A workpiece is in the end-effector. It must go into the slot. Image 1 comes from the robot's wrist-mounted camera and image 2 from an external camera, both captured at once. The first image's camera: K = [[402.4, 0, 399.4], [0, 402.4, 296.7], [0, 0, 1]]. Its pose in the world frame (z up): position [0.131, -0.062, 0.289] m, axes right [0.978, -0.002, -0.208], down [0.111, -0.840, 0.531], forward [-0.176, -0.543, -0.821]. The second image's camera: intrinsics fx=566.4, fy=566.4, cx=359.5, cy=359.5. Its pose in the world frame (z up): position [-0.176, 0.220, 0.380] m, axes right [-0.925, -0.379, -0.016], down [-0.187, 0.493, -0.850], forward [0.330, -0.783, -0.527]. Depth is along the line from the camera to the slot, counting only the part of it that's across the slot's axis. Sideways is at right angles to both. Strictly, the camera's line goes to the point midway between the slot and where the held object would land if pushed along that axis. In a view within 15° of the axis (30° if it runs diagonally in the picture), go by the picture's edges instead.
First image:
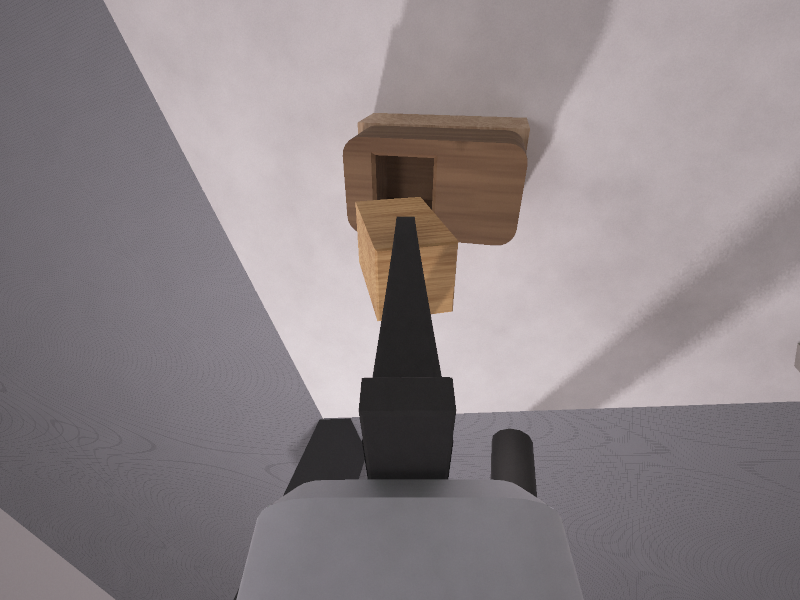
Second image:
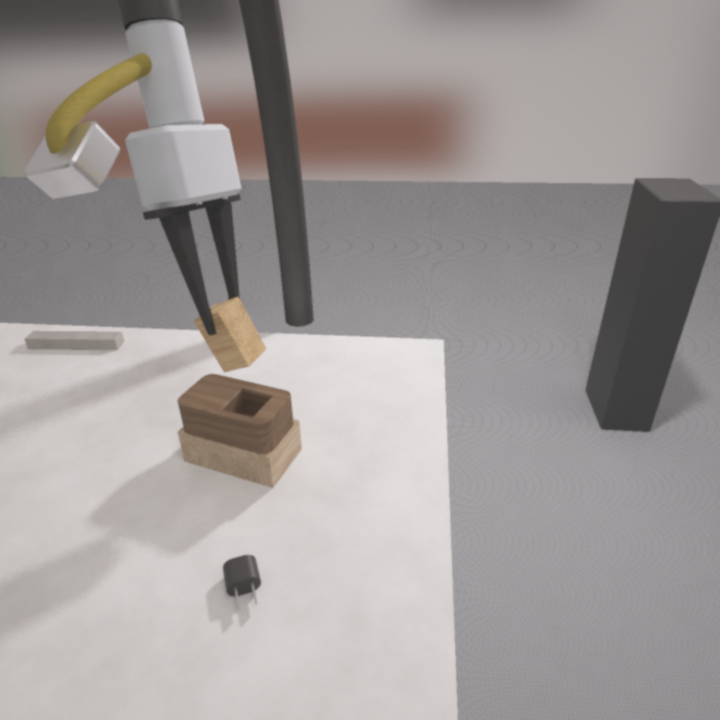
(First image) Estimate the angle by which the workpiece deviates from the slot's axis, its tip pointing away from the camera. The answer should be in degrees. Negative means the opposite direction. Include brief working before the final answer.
Tip at (388, 229)
10 mm back along its center line: (392, 237)
If it were straight, that would be at (383, 238)
The difference has a component of 4.4 px closer to the camera
At about 1.9 px/mm, that's 4.4 / 1.9 = 2.3 mm
Its back end leans asin(2.3 / 10) = 13° that way, so its tip points farther from the camera
Answer: 13
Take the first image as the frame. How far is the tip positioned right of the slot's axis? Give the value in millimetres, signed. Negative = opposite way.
5.0
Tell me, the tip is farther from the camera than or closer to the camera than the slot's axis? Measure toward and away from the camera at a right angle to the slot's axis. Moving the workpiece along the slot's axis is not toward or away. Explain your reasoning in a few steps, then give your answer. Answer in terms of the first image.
The first image: tip at (388, 229), slot at (403, 187)
The second image: tip at (245, 361), slot at (246, 402)
Let g be the gap along the axis, d the offset away from the first image's camera, and s the offset to the right in the first image
s ≈ 5.0 mm
In the first image it looks 20.6 mm out along the axis: 0.36 g + 0.93 d - 0.03 s = 20.6
In the second image it looks 36.6 mm out along the axis: 0.82 g + 0.22 d + 0.53 s = 36.6
Solving: g = 39.5 mm, d = 7.0 mm
Answer: farther
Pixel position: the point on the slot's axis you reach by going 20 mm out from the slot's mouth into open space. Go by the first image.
(395, 199)
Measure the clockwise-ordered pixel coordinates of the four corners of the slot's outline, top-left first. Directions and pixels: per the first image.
(374, 155), (433, 159), (431, 216), (376, 212)
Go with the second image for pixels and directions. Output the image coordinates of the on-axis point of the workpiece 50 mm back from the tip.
(218, 313)
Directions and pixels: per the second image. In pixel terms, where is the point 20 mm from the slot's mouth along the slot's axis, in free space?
(244, 384)
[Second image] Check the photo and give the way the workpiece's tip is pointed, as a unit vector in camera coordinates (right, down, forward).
[0.41, 0.84, 0.36]
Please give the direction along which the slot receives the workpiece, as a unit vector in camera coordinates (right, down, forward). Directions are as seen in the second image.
[0.02, 0.85, 0.53]
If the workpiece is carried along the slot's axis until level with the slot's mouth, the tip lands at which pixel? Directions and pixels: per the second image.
(251, 396)
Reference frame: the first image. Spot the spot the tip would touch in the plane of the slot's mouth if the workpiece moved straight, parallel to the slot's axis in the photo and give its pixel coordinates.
(404, 202)
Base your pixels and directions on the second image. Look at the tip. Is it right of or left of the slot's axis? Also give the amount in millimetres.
right, 4.6 mm
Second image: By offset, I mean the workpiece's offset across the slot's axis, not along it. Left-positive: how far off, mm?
-4.6 mm
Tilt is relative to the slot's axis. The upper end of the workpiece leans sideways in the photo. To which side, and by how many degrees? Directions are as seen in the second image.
Left, 20°
